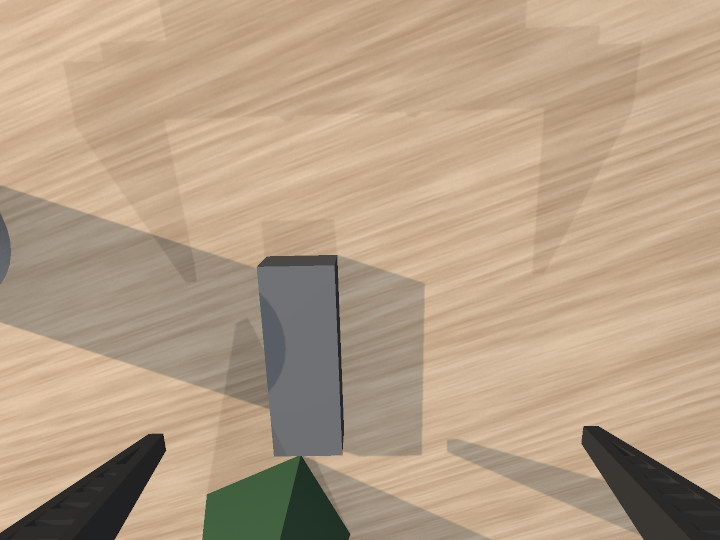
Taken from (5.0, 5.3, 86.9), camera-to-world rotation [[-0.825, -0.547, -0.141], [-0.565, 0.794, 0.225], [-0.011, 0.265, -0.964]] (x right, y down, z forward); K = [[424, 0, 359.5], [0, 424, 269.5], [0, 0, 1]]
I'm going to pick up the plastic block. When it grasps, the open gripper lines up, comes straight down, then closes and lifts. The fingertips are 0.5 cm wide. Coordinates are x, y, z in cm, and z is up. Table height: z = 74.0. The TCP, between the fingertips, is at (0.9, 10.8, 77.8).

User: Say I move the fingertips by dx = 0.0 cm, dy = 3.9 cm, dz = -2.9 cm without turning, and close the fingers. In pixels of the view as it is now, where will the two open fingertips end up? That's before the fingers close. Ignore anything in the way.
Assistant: (151, 467) and (459, 462)

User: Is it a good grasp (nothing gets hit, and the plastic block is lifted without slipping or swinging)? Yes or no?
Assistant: No

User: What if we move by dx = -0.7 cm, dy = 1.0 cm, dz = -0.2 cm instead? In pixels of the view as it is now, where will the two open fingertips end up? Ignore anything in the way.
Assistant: (174, 477) and (572, 470)

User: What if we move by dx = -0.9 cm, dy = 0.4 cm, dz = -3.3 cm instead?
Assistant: (229, 398) and (545, 392)
